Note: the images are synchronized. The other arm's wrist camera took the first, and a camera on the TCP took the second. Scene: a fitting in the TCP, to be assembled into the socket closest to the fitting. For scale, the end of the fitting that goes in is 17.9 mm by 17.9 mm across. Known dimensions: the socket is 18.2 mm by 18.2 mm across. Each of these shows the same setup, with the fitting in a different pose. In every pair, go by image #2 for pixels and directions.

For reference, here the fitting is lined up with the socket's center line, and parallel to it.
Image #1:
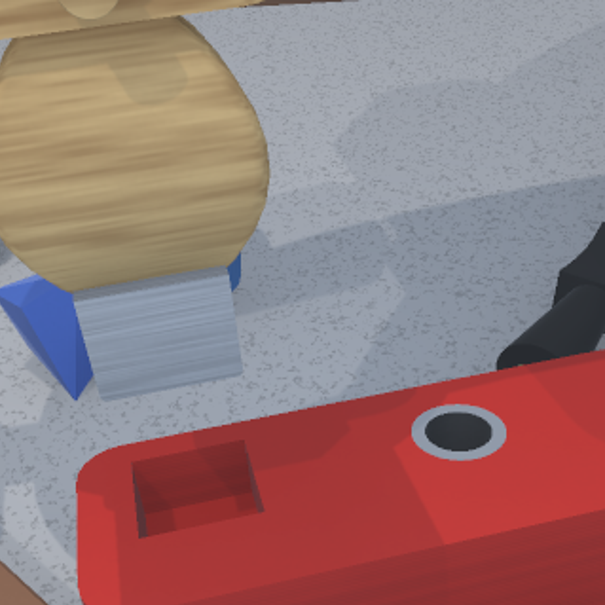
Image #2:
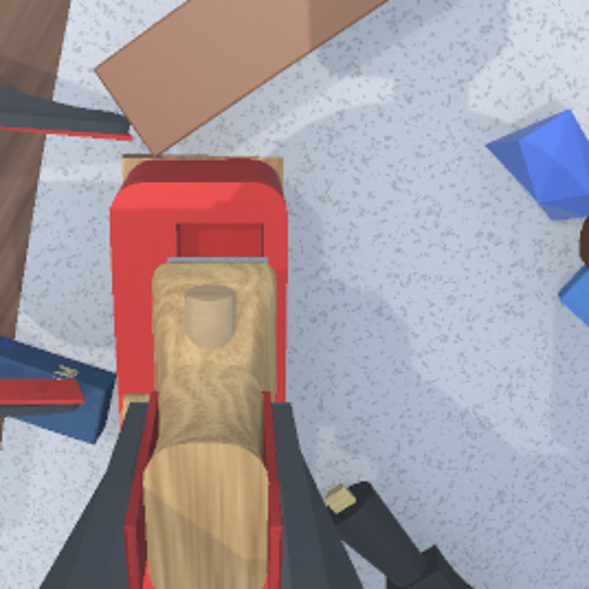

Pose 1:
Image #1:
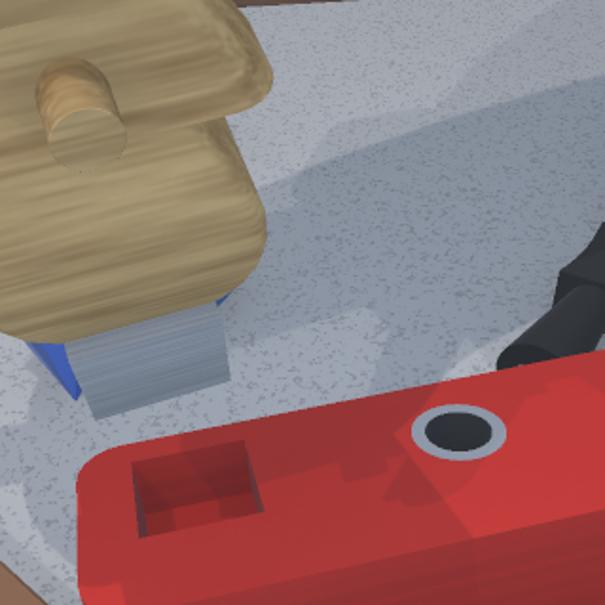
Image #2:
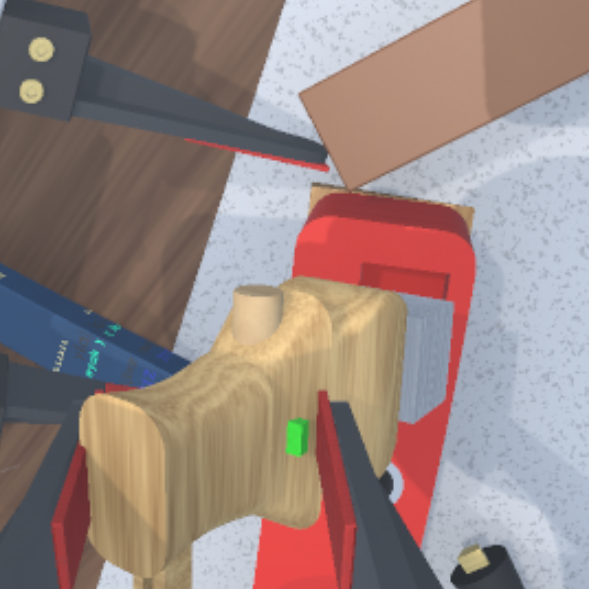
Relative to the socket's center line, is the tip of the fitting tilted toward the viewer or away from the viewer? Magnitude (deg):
4° away
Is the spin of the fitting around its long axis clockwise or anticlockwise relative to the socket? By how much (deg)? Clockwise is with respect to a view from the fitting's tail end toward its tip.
5° anticlockwise
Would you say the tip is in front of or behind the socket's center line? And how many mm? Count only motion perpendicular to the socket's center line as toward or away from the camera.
2 mm in front
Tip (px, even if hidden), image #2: (405, 341)

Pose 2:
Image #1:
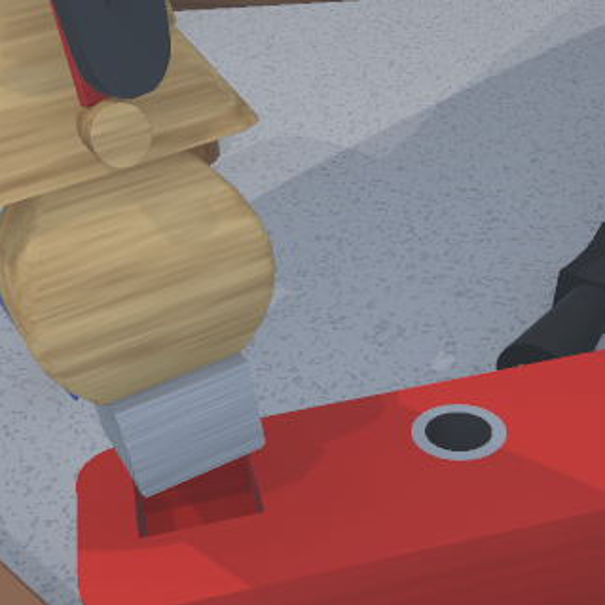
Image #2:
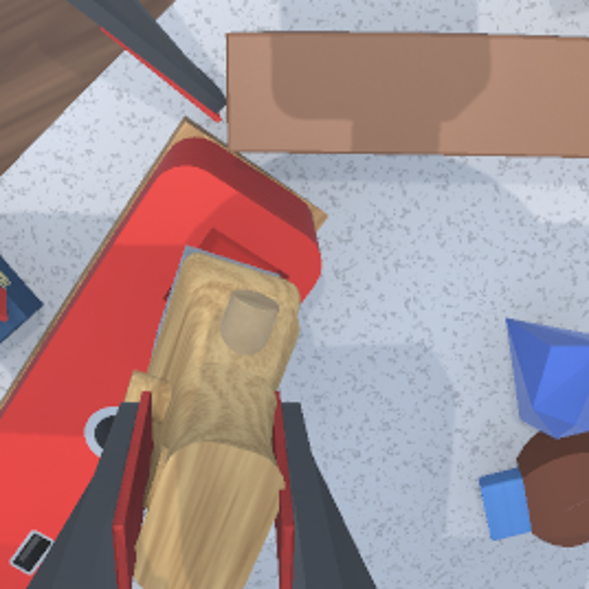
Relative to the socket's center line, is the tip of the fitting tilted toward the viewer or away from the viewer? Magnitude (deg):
3° away
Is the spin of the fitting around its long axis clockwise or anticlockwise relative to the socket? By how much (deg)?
15° anticlockwise
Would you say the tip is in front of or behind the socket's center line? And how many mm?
1 mm in front
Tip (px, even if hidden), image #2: (217, 302)

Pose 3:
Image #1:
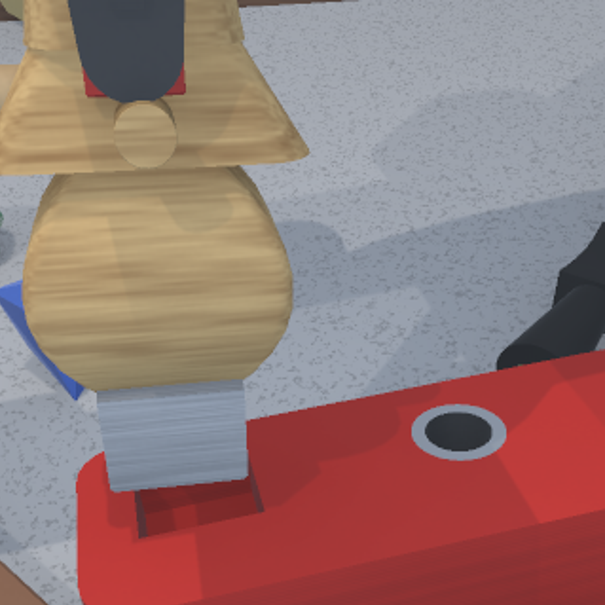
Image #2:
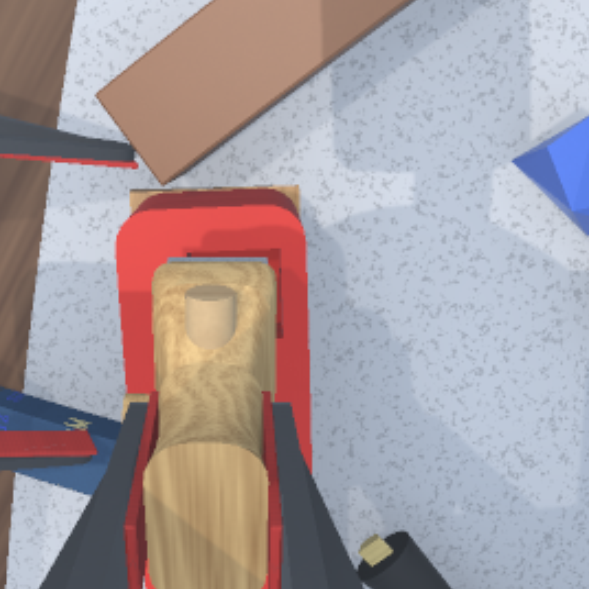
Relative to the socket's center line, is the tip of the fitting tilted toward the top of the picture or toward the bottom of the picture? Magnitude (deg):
5° up
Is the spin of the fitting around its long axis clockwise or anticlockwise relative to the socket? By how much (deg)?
3° clockwise
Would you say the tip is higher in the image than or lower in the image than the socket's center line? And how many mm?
1 mm higher
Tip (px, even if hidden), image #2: (218, 302)

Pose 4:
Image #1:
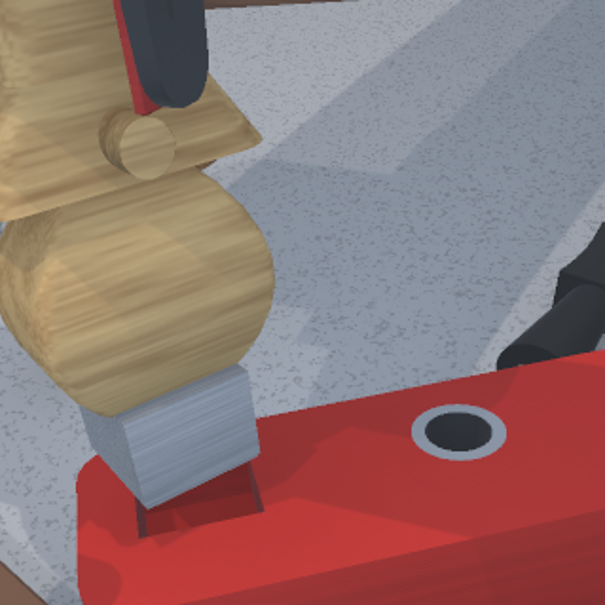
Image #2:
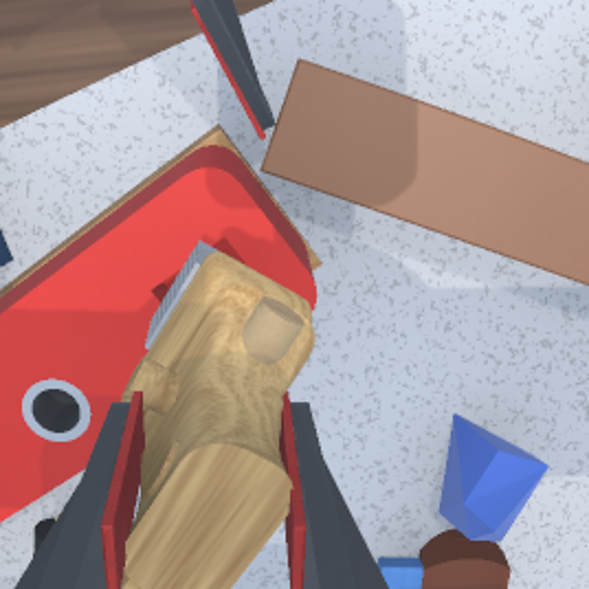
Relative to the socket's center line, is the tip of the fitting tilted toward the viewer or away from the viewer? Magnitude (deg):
0°
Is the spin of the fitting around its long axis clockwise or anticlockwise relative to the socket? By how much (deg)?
22° anticlockwise
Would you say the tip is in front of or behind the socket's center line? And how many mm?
2 mm in front
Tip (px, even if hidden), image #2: (217, 302)
